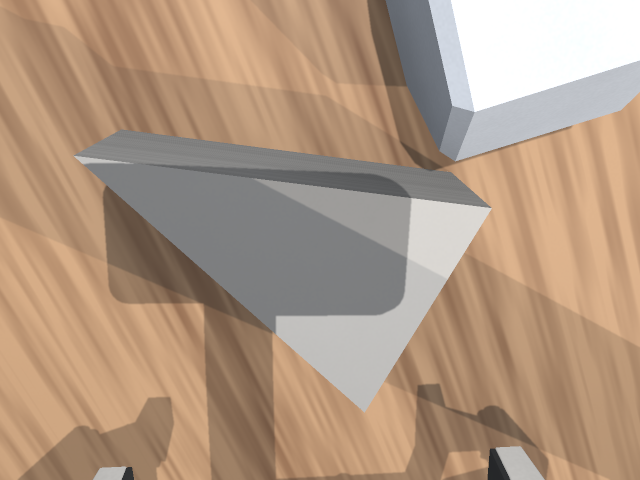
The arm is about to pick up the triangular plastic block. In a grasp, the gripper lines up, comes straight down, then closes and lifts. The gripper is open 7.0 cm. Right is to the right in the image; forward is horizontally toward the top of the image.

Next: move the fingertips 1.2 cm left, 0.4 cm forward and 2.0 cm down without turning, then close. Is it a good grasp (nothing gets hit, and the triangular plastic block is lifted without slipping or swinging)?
No.

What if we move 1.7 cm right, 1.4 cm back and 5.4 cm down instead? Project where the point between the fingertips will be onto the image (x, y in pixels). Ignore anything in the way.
(366, 381)

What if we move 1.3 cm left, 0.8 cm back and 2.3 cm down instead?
(256, 436)

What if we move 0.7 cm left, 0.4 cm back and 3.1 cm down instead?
(281, 400)

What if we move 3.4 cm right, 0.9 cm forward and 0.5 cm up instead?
(493, 448)

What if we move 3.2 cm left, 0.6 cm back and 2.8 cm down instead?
(179, 417)

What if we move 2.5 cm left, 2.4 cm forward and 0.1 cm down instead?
(175, 372)
